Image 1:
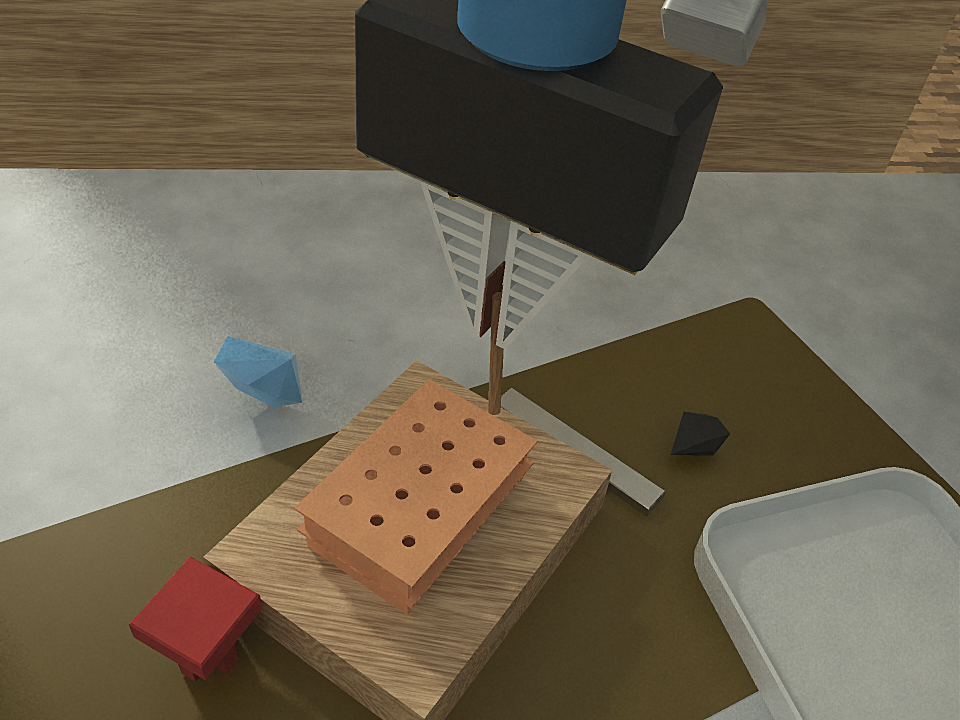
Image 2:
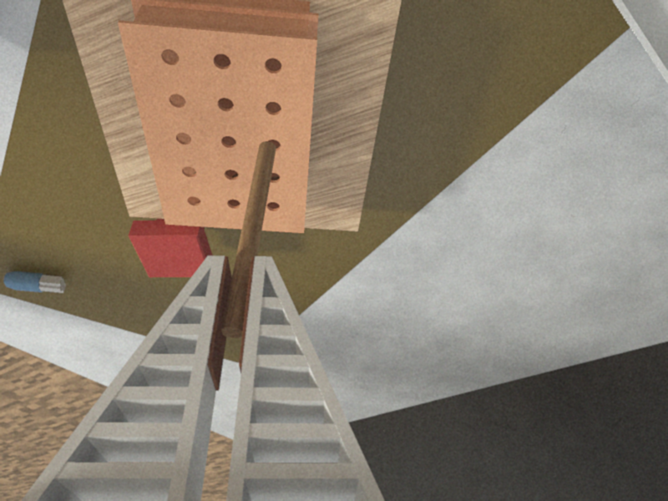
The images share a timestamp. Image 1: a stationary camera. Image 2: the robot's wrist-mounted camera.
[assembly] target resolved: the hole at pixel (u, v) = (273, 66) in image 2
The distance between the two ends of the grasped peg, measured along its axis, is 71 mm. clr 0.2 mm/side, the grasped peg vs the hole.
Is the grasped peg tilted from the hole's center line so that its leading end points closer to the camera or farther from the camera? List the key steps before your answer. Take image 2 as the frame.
Leading end at (267, 147)
50 mm back along its center line: (244, 267)
If it were straight, that would be at (251, 264)
The difference has a component of 3.7 px farther from the camera
At about 2.15 px/mm, that's 3.7 / 2.15 = 1.7 mm
Its tail end leans asin(1.7 / 50) = 2° that way, so its leading end points closer to the camera
Answer: Closer
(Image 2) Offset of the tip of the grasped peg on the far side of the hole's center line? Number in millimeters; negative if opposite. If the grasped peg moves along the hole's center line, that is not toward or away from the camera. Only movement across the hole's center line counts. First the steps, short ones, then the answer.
Image 2: leading end at (267, 147), hole at (273, 66)
Image 1: leading end at (494, 410), hole at (499, 440)
Let g be the gap along the axis, d the offset away from image 2's camera, and s the offset to the right in image 2
s ≈ 2.0 mm
In image 2 it looks 26.3 mm out along the axis: 0.53 g + 0.85 d - 0.01 s = 26.3
In image 1 it looks 13.4 mm out along the axis: 0.64 g - 0.63 d - 0.44 s = 13.4
Solving: g = 32.7 mm, d = 10.6 mm
Answer: 10.6
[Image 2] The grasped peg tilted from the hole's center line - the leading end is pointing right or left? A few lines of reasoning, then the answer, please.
Leading end at (267, 147)
50 mm back along its center line: (244, 267)
If it were straight, that would be at (251, 264)
The difference has a component of 6.7 px left
At about 3.62 px/mm, that's 6.7 / 3.62 = 1.9 mm
Its tail end leans asin(1.9 / 50) = 2° that way, so its leading end points right
Answer: Right
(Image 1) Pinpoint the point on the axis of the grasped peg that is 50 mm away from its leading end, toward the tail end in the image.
(497, 333)
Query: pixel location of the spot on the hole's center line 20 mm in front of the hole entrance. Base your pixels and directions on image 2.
(268, 98)
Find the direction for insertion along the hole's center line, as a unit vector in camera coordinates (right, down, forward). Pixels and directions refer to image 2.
[0.01, -0.77, 0.63]
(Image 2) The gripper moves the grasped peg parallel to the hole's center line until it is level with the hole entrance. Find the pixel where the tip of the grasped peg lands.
(275, 91)
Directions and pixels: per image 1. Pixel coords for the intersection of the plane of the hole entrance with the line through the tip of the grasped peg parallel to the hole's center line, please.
(488, 454)
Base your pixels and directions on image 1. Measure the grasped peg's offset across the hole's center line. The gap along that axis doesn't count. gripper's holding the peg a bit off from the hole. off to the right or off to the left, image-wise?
to the left
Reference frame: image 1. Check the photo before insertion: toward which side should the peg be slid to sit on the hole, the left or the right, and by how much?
The right, 4.4 mm
